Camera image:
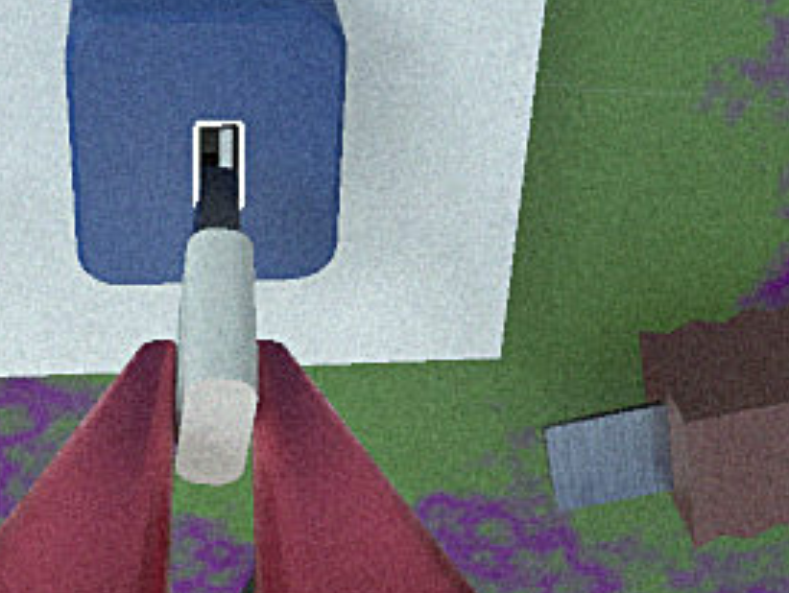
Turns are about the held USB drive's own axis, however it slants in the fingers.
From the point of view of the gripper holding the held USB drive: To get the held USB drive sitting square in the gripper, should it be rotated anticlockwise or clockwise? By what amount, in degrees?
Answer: 6° anticlockwise
